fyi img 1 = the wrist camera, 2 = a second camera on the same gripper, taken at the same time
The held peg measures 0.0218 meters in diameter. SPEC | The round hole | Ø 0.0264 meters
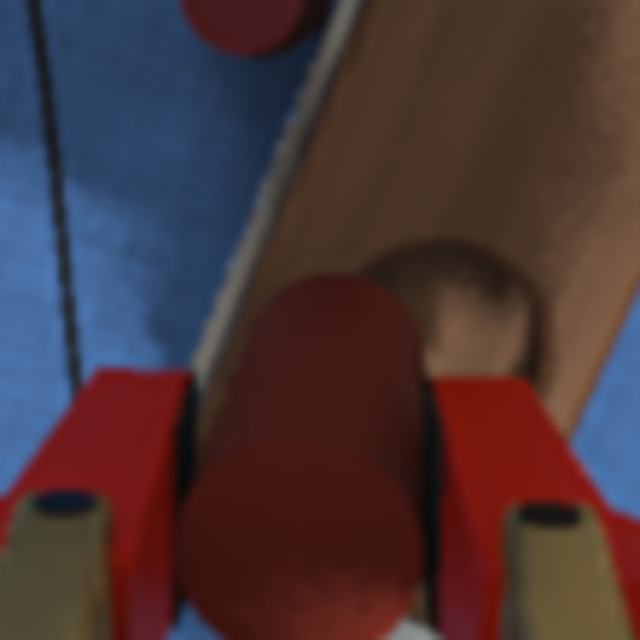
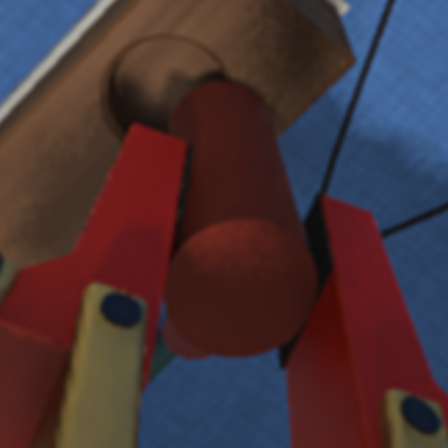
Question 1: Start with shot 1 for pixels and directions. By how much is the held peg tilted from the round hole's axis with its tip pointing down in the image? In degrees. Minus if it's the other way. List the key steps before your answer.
Tip at (335,360)
50 mm back along its center line: (301,534)
If it were straight, that would be at (341,494)
The difference has a component of 40.6 px down in the image
At about 10.72 px/mm, that's 40.6 / 10.72 = 3.8 mm
Its rear end leans asin(3.8 / 50) = 4° that way, so its tip points up in the image
Answer: -4
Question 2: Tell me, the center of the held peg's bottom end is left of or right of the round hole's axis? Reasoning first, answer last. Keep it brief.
Tip at (335,360), round hole at (437,354)
Gap along the axis ≈ 4.8 mm
Pushed straight in, it lands at (334,350)
Its miss has a component of 102.8 px left
Scale that way ≈ 8.14 px/mm
Offset = 102.8 / 8.14 = 12.6 mm
Answer: Left
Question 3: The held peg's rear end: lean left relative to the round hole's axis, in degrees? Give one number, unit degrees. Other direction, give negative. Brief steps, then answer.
Tip at (335,360)
50 mm back along its center line: (301,534)
If it were straight, that would be at (341,494)
The difference has a component of 39.3 px left
At about 11.18 px/mm, that's 39.3 / 11.18 = 3.5 mm
Its rear end leans asin(3.5 / 50) = 4° that way, so its tip points right
Answer: 4
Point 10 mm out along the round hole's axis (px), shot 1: (443,374)
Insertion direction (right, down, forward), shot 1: [0.02, -0.16, 0.99]
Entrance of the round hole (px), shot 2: (167,98)
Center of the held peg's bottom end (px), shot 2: (220,130)
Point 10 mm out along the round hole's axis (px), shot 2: (161,119)
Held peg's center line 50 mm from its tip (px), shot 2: (238,271)
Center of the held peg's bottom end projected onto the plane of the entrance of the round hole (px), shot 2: (221,120)
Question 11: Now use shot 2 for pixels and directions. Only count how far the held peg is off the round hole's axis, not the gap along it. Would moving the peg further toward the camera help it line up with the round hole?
Yes
